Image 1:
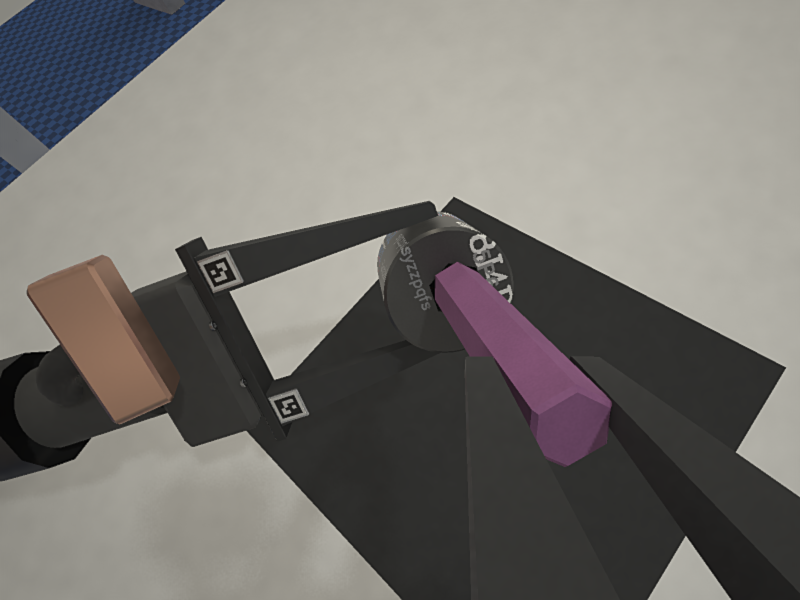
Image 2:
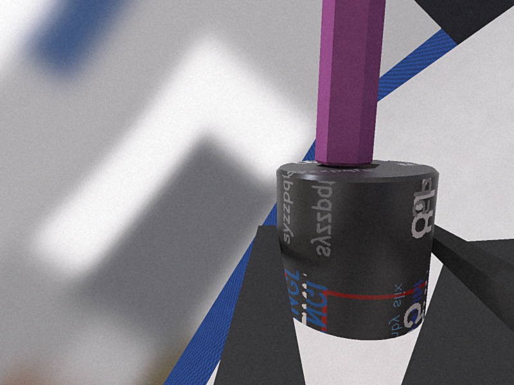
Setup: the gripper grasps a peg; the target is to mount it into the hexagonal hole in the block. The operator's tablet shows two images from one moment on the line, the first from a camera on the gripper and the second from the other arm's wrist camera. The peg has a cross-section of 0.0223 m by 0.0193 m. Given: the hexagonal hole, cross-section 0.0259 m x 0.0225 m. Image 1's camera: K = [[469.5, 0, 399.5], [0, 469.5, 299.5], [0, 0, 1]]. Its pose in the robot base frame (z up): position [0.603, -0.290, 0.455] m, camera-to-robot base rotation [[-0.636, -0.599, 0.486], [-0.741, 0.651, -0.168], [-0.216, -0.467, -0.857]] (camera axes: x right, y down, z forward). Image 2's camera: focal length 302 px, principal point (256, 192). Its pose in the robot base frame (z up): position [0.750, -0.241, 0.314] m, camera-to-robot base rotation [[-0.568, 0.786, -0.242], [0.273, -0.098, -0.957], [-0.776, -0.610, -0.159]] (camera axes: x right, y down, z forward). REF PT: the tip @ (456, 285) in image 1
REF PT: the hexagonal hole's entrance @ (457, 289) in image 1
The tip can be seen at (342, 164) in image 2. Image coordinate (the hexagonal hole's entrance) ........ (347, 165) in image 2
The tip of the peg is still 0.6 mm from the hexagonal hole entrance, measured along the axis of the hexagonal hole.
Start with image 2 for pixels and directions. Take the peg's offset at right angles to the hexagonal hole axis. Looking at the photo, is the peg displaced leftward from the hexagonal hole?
Yes
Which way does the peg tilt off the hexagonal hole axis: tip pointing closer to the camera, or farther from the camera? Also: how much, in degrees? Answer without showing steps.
closer, 2°
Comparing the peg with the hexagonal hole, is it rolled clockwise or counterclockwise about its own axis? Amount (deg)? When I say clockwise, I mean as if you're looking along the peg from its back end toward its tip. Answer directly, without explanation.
clockwise, 19°
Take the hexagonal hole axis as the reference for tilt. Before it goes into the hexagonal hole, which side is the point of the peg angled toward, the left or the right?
It's angled toward the left.
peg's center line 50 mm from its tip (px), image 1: (491, 329)
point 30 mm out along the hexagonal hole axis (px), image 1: (474, 311)
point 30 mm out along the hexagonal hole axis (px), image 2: (350, 87)
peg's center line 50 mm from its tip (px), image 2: (351, 29)
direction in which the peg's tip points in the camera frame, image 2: [-0.01, 0.98, 0.18]
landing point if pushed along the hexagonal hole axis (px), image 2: (342, 165)
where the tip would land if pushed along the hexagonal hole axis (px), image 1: (455, 285)
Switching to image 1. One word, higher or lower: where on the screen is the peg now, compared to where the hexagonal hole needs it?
higher
